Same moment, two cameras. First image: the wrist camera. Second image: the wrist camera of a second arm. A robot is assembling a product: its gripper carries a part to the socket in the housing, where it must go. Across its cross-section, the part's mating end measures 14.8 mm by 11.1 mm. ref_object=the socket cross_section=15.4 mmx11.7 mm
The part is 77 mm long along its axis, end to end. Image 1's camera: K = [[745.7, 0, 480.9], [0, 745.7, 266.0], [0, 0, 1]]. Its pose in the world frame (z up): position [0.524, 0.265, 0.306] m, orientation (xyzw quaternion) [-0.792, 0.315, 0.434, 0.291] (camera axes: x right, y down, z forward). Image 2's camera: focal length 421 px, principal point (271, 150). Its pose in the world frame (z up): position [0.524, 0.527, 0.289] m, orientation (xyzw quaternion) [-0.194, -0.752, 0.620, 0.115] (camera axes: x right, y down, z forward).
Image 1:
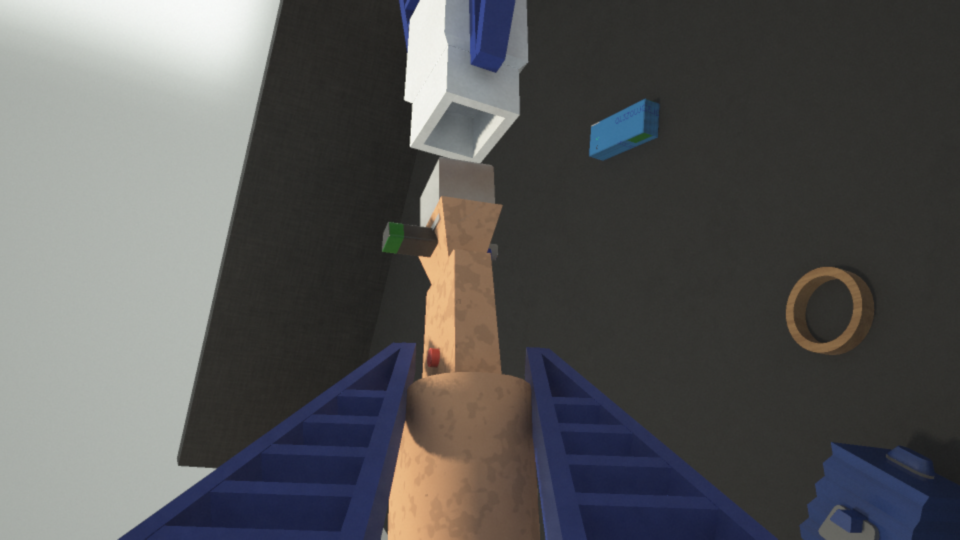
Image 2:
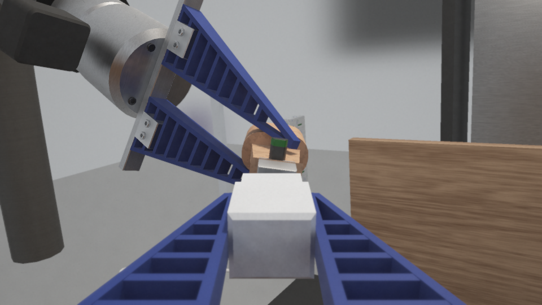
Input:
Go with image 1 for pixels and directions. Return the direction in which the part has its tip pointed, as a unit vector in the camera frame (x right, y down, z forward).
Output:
[-0.03, -0.90, 0.44]
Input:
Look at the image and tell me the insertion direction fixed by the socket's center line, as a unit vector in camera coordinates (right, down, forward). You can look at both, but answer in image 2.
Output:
[0.00, 0.25, -0.97]
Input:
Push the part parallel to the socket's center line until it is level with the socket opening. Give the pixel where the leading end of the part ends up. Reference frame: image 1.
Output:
(457, 134)
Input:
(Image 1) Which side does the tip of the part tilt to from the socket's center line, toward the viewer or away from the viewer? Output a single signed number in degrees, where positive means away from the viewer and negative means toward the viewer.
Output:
-1
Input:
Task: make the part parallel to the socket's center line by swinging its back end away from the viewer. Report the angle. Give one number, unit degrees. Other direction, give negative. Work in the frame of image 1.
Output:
-1
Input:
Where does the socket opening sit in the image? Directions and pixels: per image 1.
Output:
(463, 131)
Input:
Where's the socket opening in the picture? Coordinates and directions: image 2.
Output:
(271, 195)
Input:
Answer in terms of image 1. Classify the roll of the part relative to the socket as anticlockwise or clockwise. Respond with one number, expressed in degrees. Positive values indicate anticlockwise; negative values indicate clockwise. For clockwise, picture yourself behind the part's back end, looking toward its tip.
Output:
7
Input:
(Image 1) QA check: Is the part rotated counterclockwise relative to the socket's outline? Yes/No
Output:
Yes
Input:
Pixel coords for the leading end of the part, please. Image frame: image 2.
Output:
(275, 182)
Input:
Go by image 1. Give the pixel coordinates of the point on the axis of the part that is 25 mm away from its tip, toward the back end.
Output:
(457, 292)
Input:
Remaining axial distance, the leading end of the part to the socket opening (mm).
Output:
11.5 mm
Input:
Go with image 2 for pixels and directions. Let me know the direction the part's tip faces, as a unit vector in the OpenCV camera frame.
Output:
[0.00, 0.22, -0.98]
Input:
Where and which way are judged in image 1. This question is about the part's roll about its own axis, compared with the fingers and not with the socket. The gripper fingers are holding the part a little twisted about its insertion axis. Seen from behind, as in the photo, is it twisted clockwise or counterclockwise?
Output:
Clockwise
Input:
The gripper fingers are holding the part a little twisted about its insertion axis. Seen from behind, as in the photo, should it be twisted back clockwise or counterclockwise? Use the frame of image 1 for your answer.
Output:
Counterclockwise
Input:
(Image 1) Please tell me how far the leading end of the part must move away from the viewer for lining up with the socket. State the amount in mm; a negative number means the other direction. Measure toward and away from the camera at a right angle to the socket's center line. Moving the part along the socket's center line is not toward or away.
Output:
-1.0
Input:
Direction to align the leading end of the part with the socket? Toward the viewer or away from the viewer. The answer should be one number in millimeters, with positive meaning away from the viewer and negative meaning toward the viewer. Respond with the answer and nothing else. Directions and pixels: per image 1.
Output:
-1.0
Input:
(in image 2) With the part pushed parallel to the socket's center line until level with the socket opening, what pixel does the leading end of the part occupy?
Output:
(275, 193)
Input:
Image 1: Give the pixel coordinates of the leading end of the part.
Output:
(455, 179)
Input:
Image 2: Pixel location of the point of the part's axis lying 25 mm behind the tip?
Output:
(275, 165)
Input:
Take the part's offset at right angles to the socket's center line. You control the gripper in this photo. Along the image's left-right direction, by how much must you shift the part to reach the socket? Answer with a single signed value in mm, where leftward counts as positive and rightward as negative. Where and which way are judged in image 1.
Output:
-1.2 mm
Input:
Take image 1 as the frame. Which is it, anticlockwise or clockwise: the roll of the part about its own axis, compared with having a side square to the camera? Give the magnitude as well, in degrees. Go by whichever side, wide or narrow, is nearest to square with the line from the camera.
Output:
clockwise, 17 degrees
